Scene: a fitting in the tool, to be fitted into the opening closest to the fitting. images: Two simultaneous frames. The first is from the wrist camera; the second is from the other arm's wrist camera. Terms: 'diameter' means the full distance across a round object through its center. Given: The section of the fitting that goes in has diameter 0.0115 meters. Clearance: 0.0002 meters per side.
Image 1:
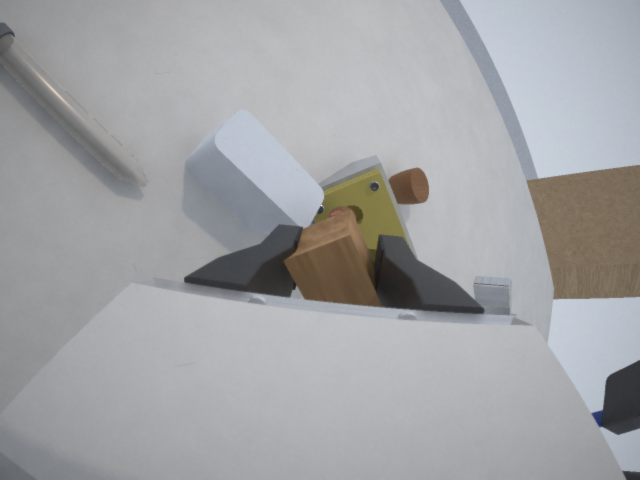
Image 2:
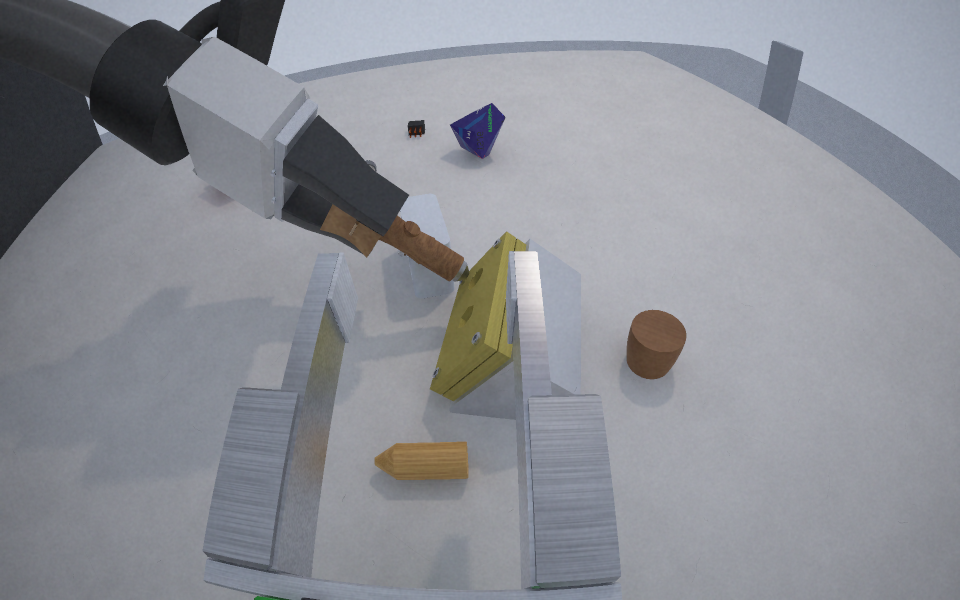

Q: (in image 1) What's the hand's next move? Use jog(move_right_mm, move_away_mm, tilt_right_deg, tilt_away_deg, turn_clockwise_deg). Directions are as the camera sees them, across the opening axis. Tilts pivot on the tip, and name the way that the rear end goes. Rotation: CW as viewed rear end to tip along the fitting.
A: jog(5.1, 1.0, 0, 0, 0)
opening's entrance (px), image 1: [352, 216]
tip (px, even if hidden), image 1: [342, 215]
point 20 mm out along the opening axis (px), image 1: [351, 228]
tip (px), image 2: [466, 276]
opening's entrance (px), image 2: [475, 278]
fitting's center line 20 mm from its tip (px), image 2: [433, 255]
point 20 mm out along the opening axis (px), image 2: [441, 257]
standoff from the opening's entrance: 3.2 mm
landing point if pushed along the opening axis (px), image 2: [472, 279]
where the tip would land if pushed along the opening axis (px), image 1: [342, 213]
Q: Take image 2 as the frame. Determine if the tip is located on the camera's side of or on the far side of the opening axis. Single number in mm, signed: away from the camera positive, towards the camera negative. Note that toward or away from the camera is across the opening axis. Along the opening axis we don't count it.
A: +5.0
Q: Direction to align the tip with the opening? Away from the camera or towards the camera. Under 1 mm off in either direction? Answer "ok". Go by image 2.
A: towards
